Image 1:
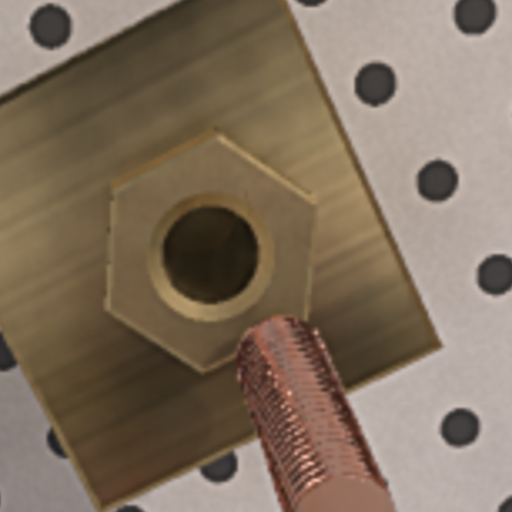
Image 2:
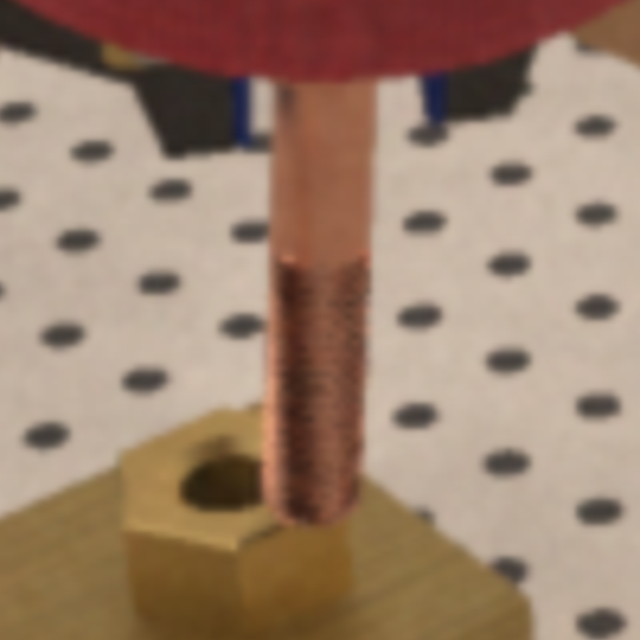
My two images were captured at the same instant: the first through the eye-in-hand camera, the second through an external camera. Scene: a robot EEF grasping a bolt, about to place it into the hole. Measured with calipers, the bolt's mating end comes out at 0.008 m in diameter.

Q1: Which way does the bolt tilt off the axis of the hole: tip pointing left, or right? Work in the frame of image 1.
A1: left
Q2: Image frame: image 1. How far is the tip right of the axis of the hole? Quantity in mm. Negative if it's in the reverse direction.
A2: 5.9
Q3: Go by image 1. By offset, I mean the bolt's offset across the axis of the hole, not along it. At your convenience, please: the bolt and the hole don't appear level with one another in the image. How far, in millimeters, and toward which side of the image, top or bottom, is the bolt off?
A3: Toward the bottom, 8.2 mm
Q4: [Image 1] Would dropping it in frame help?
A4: No
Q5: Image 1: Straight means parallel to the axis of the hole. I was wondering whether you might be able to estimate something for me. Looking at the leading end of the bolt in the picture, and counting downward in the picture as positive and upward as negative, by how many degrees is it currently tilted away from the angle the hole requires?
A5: -13°
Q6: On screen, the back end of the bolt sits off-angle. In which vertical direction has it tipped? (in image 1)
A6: Down
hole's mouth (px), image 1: x=211, y=257
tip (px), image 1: x=278, y=356
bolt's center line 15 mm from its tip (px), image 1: x=308, y=433
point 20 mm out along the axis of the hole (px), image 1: x=223, y=293
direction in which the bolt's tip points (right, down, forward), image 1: [-0.07, -0.52, 0.85]
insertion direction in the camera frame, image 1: [0.01, -0.32, 0.95]
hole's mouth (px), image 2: x=229, y=473
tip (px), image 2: x=312, y=495
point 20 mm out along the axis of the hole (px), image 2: x=203, y=267
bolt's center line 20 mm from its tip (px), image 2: x=317, y=321
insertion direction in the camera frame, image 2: [0.00, 0.83, 0.55]
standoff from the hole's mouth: 2.3 mm
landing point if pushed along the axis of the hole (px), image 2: x=315, y=518
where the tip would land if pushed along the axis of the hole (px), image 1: x=276, y=351
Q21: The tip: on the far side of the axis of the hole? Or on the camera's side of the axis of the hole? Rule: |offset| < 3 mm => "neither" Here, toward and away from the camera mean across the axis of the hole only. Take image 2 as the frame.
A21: camera's side
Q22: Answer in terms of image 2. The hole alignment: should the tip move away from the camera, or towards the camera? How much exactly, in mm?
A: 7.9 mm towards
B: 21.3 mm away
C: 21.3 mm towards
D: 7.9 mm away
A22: D
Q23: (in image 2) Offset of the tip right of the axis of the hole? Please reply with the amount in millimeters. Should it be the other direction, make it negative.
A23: 6.3
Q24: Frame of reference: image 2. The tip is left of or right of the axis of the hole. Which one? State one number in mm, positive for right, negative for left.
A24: 6.3
